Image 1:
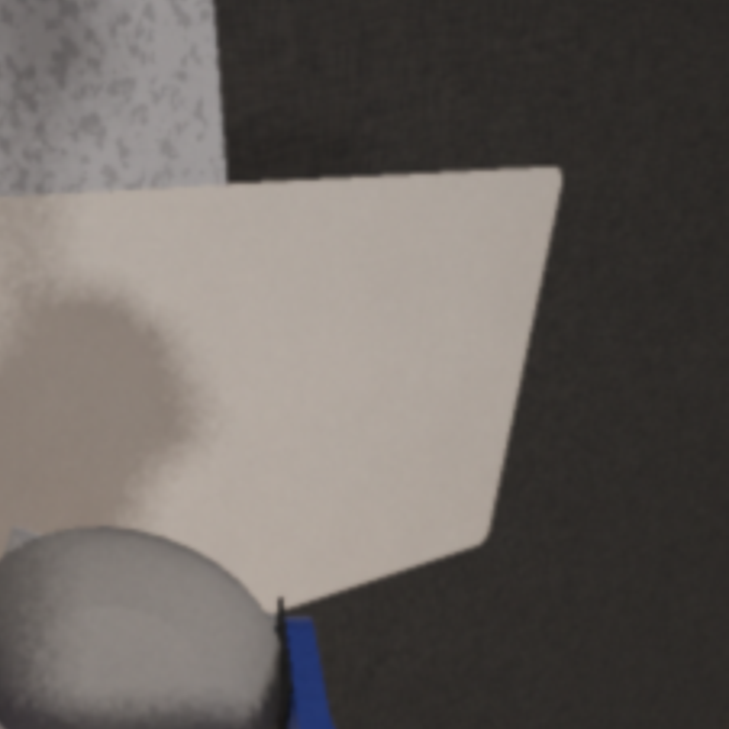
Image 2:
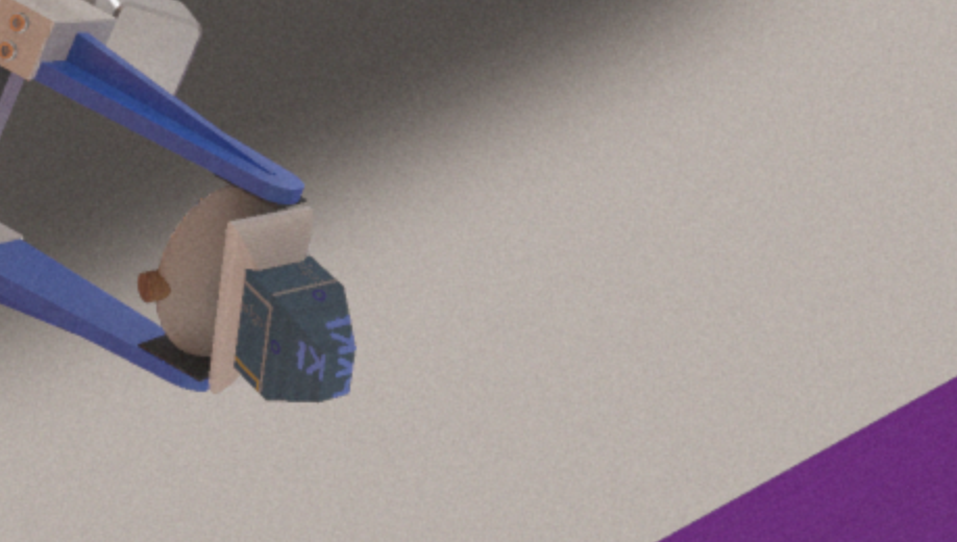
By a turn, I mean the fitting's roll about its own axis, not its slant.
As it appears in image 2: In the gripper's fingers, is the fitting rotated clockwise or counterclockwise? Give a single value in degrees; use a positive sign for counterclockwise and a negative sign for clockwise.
+19
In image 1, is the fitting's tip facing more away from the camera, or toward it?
away
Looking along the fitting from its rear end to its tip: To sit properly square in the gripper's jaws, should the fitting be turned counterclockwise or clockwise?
counterclockwise
